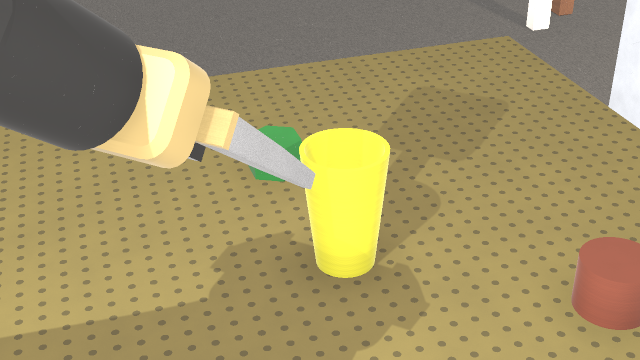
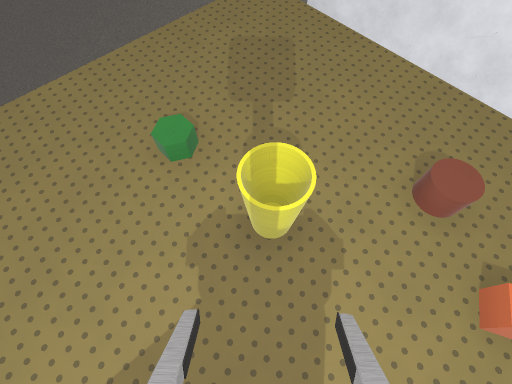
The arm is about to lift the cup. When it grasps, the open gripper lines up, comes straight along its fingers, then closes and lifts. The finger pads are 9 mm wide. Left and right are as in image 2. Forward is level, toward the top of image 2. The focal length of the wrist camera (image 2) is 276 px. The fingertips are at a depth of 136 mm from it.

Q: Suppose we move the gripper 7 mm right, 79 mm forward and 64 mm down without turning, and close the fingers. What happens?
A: A finger catches its edge, and pushes it aside.

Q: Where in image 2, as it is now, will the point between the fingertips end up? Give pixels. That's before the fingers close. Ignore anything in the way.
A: [271, 218]

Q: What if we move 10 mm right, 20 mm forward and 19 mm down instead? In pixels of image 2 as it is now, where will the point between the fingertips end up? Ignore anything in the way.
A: [283, 281]

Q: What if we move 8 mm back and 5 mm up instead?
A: [268, 335]

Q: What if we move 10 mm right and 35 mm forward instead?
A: [284, 248]

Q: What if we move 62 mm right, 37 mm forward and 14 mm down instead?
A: [368, 250]

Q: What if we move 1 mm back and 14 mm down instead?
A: [266, 320]

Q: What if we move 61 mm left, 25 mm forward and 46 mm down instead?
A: [176, 281]

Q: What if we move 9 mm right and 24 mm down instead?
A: [281, 319]

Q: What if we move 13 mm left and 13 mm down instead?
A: [242, 318]
